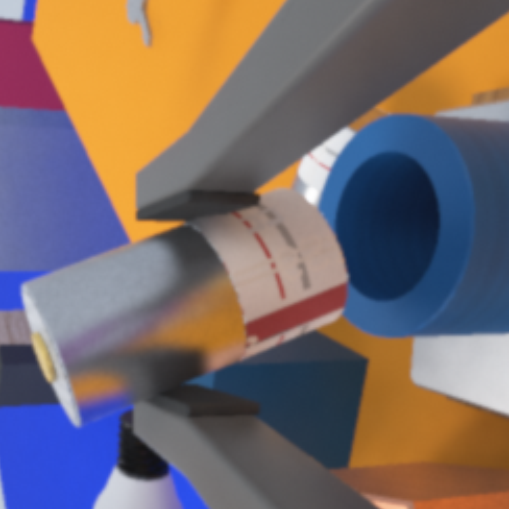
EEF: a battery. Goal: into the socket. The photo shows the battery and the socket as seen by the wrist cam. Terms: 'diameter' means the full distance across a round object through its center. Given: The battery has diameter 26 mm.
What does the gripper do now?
Tilt the battery's back end 20 degrees up in the image and 4 degrees closer to the camera, pivoting on its tip. Move the battery 5.3 mm up in the image and 2.3 mm closer to the camera. Then slide it straight in.
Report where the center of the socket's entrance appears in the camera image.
(381, 227)
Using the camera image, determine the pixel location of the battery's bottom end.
(302, 255)
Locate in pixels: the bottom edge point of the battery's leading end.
(322, 321)
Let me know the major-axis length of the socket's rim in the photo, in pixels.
151
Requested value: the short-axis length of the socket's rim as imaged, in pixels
104
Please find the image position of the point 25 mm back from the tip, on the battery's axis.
(179, 303)
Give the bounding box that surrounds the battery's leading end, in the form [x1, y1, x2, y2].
[262, 187, 349, 321]
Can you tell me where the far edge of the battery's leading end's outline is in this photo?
(267, 251)
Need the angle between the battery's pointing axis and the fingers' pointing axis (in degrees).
92
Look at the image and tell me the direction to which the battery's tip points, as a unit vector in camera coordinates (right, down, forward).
[0.92, -0.35, 0.18]
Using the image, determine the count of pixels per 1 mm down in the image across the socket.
5.5
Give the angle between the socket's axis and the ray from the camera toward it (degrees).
50
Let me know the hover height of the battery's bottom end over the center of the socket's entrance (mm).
15.0
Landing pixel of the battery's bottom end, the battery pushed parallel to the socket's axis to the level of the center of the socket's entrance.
(371, 255)
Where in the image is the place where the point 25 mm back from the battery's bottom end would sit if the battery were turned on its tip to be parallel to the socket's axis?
(176, 254)
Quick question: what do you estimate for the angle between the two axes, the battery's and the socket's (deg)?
21
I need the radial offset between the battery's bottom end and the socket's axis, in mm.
5.8
